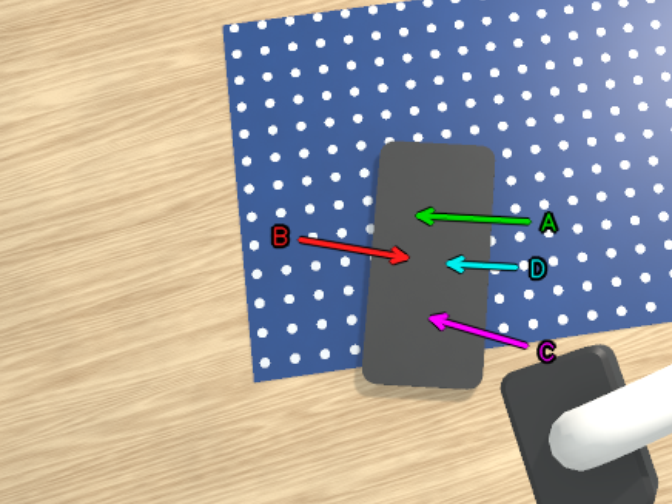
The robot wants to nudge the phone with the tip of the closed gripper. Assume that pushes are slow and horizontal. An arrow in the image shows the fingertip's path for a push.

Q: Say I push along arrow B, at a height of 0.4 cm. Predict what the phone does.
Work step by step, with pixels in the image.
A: The push goes from (300, 239) to (405, 257).
In the image, it goes mostly right.
The center of mass is at (430, 262).
The push's line passes through the center of mass.
Pushing right, through the center of mass, slides it with almost no turn.
Answer: It slides along with almost no turn.
